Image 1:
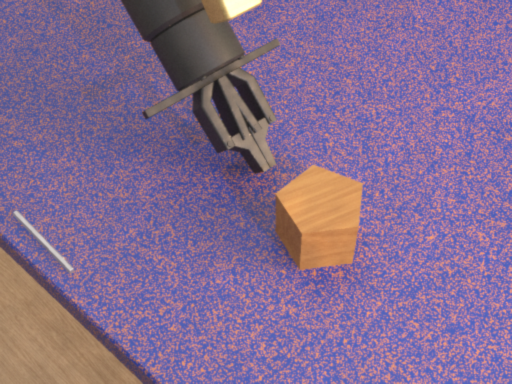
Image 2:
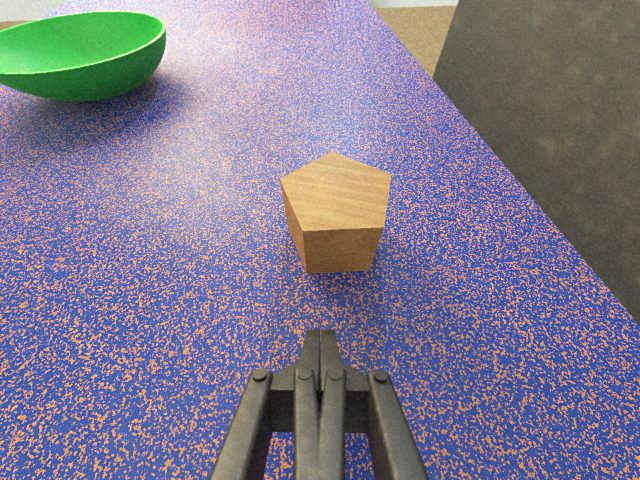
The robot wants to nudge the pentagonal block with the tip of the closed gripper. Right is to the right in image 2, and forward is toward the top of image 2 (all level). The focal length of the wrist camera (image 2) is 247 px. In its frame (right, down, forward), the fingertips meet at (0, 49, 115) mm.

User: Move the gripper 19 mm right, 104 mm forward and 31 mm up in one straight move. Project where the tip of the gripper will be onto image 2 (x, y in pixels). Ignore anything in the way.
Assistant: (351, 150)

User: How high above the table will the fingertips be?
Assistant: 39 mm

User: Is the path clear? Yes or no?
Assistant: No
